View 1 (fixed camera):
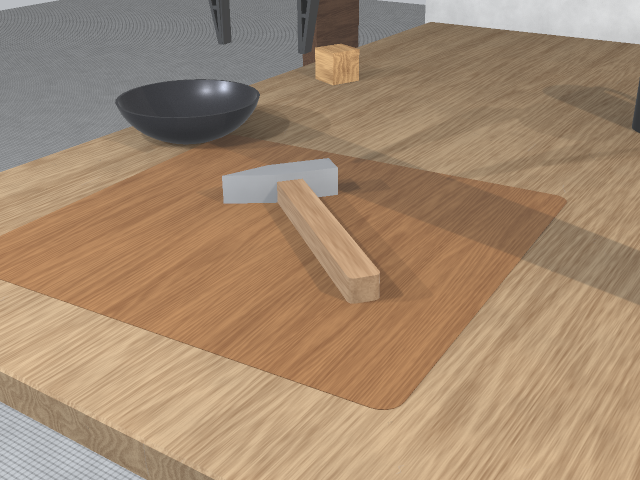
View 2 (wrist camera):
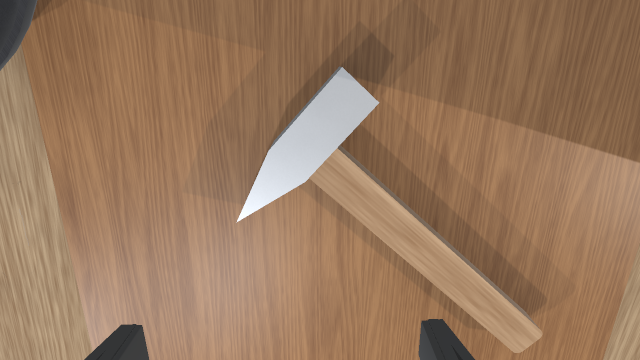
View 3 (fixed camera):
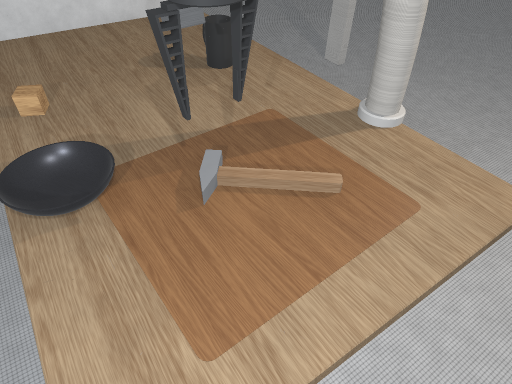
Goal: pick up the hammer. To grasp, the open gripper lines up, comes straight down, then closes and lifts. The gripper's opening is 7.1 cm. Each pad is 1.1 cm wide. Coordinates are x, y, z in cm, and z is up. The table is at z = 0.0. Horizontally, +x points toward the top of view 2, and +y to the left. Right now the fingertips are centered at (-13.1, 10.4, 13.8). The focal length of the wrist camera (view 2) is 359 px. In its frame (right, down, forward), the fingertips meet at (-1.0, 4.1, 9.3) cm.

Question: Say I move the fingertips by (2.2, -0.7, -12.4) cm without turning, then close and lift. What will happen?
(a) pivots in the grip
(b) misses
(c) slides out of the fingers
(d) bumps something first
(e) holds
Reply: e
